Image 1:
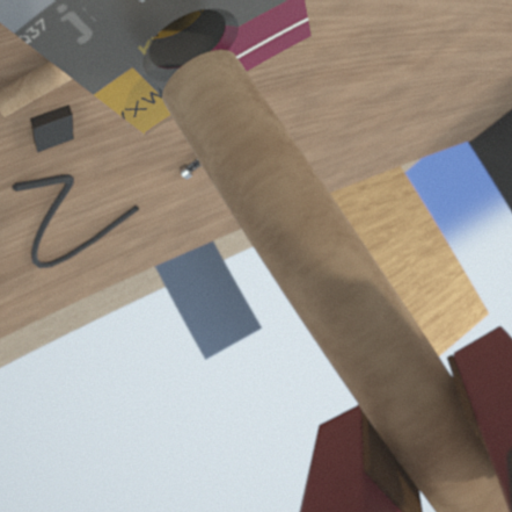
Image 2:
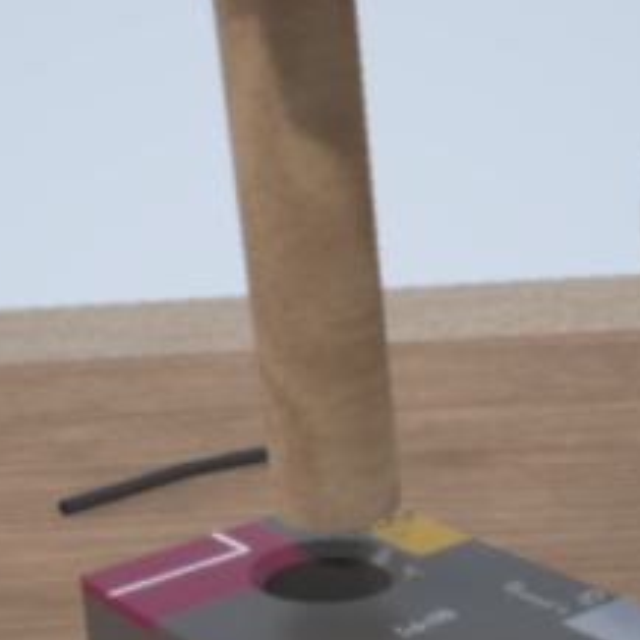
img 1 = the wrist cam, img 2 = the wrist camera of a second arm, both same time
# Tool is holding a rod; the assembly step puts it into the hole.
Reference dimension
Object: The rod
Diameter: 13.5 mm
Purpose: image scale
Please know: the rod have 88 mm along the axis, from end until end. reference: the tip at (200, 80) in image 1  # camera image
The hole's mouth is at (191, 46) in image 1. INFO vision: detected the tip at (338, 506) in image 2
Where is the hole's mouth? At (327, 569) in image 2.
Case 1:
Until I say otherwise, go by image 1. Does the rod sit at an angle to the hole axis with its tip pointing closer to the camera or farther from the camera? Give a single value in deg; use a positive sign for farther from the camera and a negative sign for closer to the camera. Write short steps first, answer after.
If it were straight, the rod would be seen about 59° from end-on
It's seen about 60° from end-on
Its back end leans 60 - 59 = 1° farther from the camera, so its tip points closer to the camera
Answer: -1
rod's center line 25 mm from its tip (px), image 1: (283, 207)
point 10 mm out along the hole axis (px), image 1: (216, 90)
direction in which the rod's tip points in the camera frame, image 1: [-0.56, -0.83, 0.02]
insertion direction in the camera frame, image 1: [-0.51, -0.86, 0.05]
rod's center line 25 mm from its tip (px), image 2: (313, 277)
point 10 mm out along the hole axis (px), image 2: (323, 482)
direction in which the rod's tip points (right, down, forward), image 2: [0.11, 0.93, 0.36]
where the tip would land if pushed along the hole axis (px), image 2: (341, 567)
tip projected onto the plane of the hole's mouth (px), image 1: (183, 49)
